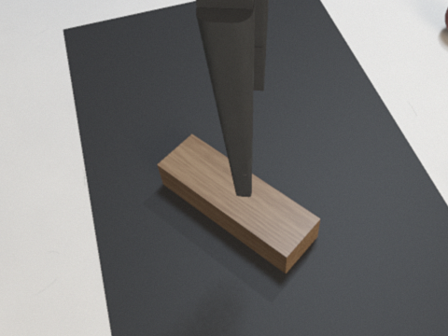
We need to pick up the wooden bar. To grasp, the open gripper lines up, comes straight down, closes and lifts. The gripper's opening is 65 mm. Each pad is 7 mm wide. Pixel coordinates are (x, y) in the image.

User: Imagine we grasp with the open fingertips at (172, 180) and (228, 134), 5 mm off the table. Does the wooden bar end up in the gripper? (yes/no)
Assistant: no
